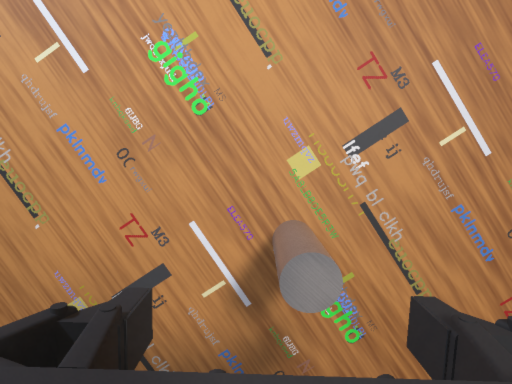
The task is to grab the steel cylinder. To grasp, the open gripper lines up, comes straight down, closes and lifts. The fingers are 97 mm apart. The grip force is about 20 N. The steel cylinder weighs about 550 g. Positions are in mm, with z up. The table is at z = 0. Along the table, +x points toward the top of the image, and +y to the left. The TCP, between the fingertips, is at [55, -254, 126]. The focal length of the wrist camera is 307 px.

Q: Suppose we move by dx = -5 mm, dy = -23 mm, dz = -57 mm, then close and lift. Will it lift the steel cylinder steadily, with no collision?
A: Yes.

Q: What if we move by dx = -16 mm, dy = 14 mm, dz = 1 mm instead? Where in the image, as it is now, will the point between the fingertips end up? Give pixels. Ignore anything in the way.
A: [242, 358]

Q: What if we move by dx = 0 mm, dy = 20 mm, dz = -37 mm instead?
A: [235, 279]

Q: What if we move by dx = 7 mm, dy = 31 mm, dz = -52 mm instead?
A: [217, 255]

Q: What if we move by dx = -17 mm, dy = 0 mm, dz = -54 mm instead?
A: [273, 296]

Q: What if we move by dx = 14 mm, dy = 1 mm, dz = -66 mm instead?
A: [271, 237]

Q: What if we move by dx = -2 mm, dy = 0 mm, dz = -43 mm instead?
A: [274, 278]

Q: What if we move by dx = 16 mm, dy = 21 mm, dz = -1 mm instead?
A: [226, 275]

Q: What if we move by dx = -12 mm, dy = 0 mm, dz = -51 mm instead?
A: [273, 290]
